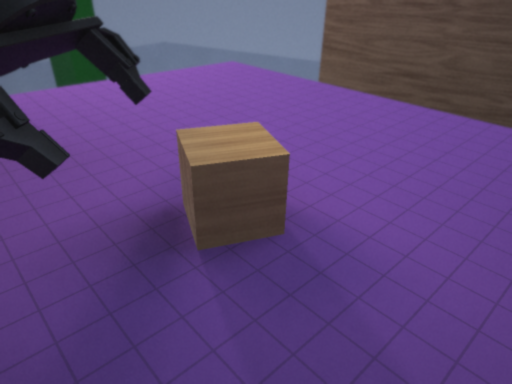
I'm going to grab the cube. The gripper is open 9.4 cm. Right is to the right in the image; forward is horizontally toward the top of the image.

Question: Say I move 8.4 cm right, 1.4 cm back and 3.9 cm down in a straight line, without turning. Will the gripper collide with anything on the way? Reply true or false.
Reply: true
